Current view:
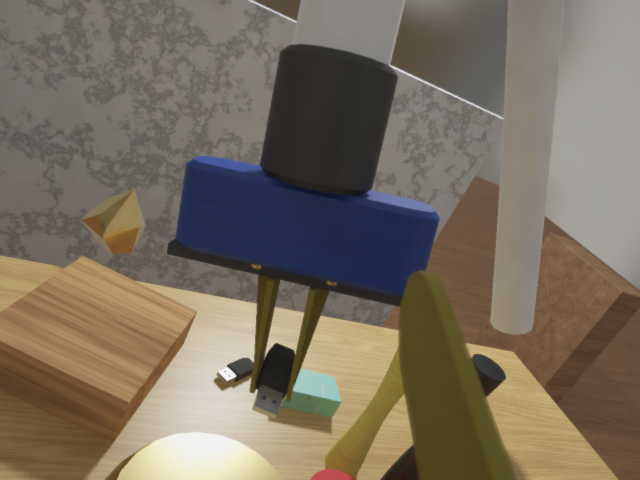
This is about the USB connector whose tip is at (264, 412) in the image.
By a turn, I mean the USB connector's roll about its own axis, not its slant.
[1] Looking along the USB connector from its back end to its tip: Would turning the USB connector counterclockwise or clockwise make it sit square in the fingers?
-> Clockwise
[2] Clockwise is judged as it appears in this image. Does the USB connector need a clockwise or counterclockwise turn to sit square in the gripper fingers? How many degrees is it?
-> 15 degrees counterclockwise
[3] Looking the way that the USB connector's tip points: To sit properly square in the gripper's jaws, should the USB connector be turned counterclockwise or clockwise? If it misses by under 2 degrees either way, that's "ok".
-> Clockwise
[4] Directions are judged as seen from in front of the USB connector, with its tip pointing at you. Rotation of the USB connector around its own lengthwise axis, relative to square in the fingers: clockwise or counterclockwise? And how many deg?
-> 15 degrees clockwise
